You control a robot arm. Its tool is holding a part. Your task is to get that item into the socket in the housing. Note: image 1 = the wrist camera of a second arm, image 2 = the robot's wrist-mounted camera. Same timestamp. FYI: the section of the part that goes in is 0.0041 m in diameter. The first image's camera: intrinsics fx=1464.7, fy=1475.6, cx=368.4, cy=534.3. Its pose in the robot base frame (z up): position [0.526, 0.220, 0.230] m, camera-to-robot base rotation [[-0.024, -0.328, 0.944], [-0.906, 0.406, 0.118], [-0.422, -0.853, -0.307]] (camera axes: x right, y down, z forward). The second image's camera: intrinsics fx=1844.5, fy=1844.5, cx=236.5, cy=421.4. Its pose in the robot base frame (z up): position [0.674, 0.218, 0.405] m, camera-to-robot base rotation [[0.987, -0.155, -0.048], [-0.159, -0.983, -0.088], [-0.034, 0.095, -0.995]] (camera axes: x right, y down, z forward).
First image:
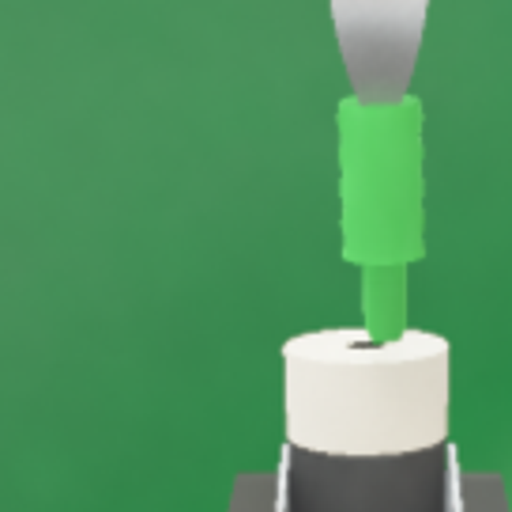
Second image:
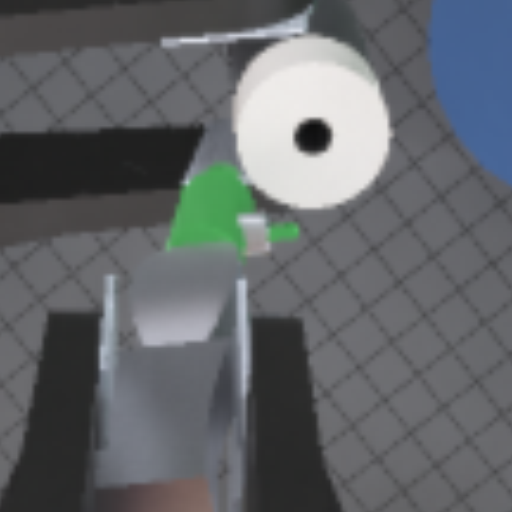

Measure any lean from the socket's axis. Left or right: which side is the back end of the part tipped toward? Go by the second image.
Left
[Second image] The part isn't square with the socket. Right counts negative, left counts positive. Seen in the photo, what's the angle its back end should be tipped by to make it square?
-6°
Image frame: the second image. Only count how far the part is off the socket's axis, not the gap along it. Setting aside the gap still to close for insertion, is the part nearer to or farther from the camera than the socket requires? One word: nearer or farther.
farther
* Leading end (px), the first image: (386, 339)
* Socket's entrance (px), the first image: (366, 345)
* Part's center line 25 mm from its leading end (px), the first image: (378, 69)
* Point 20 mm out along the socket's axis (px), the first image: (363, 146)
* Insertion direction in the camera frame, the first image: [0.01, 0.94, 0.33]
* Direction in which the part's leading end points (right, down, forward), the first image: [0.03, 0.90, 0.43]
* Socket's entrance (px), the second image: (313, 136)
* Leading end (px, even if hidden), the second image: (222, 176)
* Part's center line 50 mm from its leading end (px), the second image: (175, 392)
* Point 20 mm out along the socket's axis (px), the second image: (327, 207)
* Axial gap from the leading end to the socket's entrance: 2.8 mm
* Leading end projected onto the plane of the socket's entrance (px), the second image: (222, 167)
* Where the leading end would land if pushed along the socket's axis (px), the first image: (386, 367)
